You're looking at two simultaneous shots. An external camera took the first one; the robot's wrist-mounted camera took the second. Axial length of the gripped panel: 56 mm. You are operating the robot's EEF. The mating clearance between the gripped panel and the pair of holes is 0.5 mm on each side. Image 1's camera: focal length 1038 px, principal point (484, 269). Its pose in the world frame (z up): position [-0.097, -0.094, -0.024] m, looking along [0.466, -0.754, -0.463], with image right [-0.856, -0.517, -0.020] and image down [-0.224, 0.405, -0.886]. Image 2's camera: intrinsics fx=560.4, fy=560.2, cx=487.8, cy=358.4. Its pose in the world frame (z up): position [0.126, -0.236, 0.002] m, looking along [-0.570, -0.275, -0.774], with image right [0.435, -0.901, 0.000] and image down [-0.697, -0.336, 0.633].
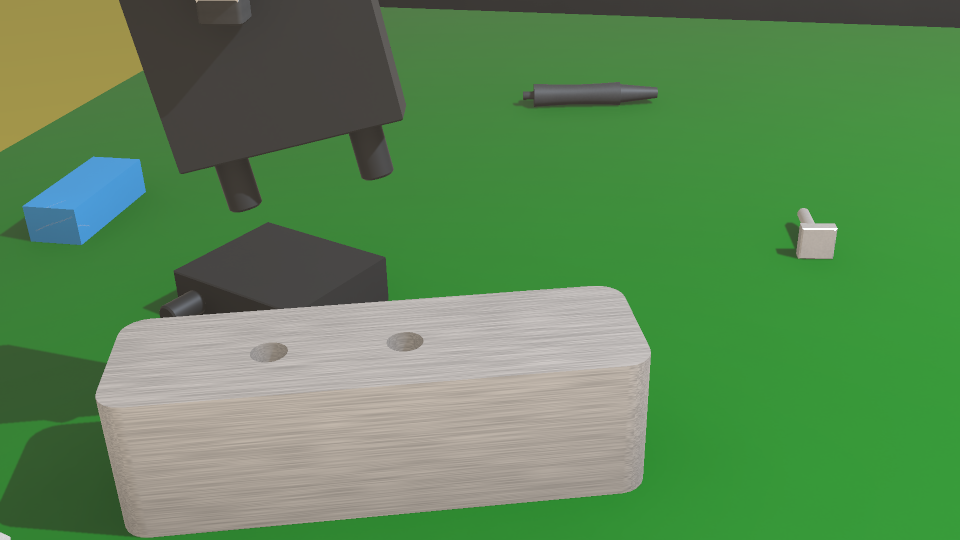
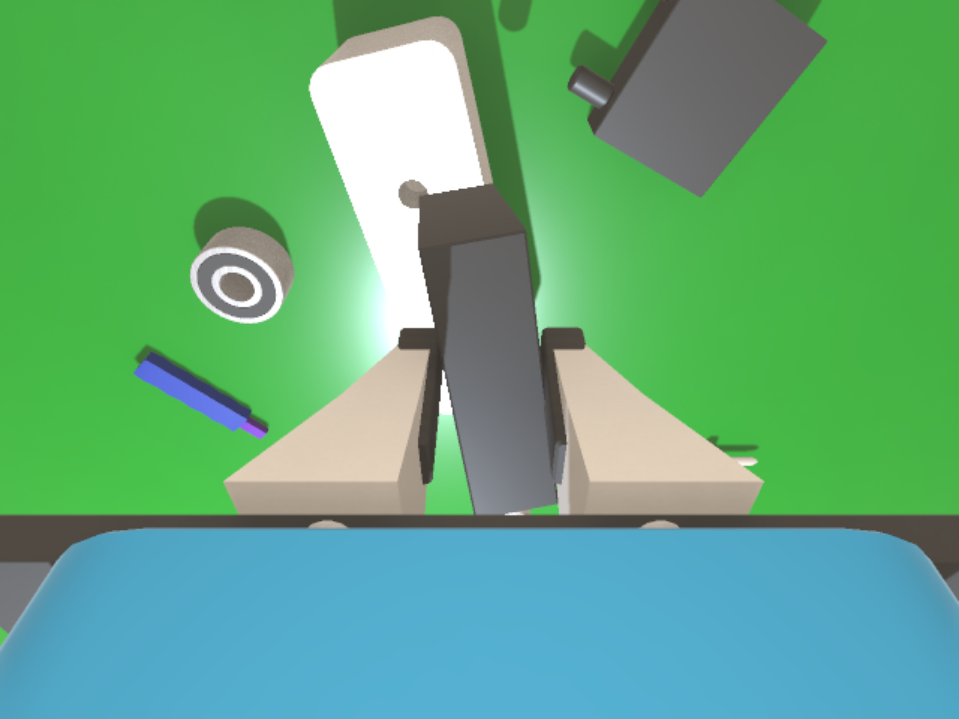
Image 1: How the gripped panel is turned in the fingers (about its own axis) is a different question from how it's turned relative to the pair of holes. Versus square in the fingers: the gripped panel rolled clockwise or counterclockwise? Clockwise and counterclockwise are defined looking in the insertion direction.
counterclockwise
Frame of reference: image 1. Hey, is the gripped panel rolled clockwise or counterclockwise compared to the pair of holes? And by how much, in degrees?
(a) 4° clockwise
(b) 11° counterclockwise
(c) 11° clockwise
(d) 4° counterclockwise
a
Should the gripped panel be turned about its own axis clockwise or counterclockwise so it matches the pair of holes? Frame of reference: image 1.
counterclockwise
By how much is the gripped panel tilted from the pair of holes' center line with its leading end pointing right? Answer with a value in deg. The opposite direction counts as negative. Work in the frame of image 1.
11
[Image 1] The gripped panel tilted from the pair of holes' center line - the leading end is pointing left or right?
right
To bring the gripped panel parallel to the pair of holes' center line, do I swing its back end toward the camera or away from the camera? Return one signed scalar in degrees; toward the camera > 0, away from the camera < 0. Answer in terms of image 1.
10
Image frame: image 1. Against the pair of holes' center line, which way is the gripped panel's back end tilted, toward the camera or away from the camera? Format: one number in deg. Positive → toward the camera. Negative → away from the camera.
-10
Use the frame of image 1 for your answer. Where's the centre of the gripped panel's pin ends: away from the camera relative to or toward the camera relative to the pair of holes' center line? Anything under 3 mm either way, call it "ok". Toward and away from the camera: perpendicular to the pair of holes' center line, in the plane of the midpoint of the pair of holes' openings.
away
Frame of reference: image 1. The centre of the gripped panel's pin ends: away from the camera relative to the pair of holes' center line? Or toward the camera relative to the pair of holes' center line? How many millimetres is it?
15.2 mm away
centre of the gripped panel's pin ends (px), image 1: (312, 191)
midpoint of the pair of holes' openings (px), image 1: (337, 346)
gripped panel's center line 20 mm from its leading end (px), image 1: (286, 109)
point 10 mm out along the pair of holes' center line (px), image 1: (333, 310)
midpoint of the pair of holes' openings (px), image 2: (428, 243)
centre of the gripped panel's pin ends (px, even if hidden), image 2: (470, 284)
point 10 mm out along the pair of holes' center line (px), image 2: (425, 259)
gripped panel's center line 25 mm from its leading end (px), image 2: (480, 322)
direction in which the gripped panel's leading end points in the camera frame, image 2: [-0.11, -0.44, 0.89]
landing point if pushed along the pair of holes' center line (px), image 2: (473, 225)
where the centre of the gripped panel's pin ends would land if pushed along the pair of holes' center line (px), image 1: (325, 316)
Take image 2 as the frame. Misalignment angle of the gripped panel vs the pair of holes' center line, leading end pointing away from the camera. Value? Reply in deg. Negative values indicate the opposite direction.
14
